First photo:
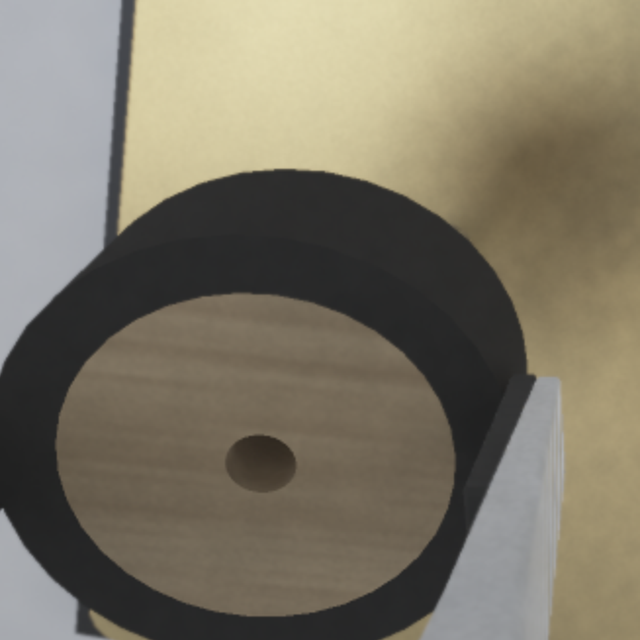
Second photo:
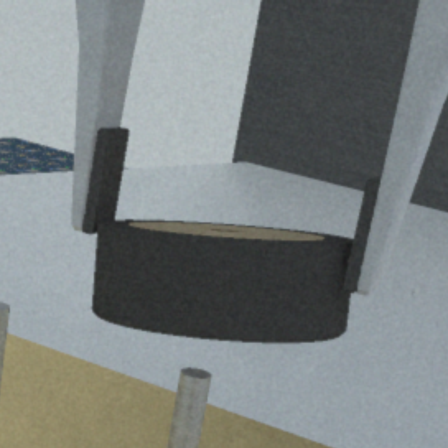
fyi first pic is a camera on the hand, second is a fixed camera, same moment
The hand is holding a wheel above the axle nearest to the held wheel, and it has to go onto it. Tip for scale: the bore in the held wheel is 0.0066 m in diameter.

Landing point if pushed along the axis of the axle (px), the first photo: (345, 327)
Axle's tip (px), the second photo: (196, 373)
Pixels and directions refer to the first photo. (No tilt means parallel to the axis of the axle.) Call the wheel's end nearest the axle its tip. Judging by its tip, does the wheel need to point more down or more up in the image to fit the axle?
down
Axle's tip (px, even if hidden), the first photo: (369, 341)
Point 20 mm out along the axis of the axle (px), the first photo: (305, 418)
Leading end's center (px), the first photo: (308, 368)
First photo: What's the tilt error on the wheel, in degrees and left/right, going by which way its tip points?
7° left
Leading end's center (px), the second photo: (216, 322)
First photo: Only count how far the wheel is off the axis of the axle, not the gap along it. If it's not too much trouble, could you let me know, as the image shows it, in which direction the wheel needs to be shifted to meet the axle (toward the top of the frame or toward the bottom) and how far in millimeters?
Toward the bottom of the frame, 1.8 mm
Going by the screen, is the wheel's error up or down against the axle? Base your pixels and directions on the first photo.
The error is up on the screen.
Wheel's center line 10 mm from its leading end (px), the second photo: (221, 270)
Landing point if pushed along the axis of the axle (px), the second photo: (206, 378)
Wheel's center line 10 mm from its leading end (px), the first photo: (283, 419)
